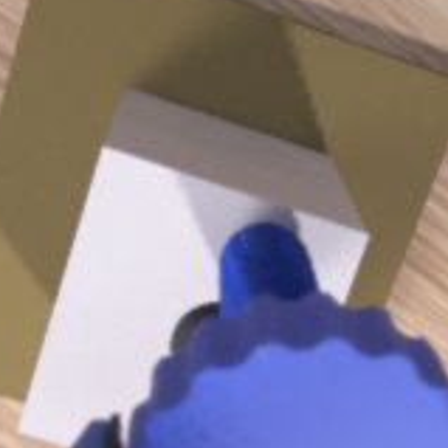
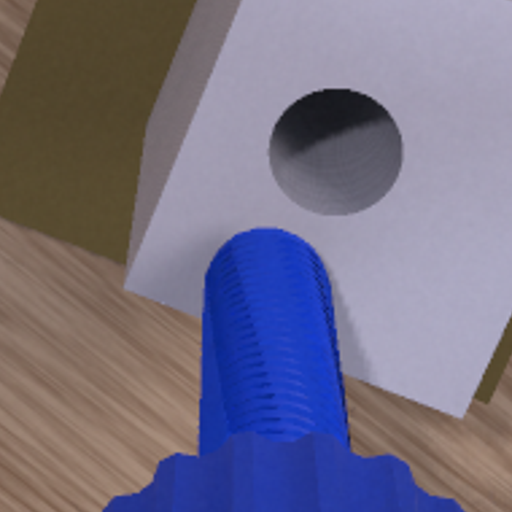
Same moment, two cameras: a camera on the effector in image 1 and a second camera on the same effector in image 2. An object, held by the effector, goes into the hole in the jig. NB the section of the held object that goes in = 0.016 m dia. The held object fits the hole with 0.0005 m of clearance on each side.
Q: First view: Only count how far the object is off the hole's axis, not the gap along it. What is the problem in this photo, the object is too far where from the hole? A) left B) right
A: B
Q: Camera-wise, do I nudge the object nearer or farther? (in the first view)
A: farther
